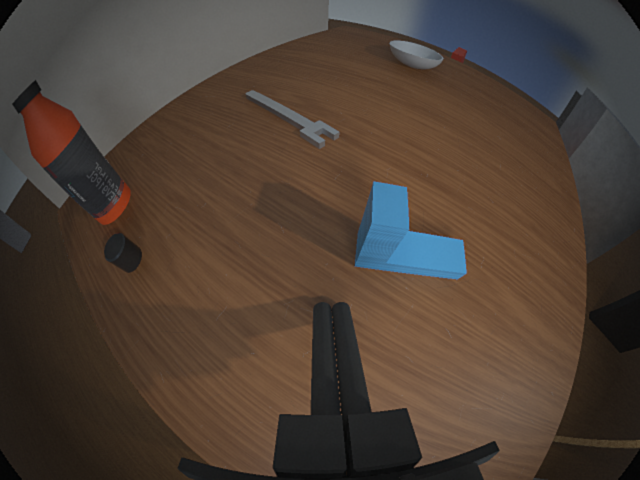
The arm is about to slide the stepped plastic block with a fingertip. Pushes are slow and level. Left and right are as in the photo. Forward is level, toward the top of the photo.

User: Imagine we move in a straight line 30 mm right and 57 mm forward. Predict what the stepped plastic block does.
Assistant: It slides, and turns clockwise by about 30° (seen from above).
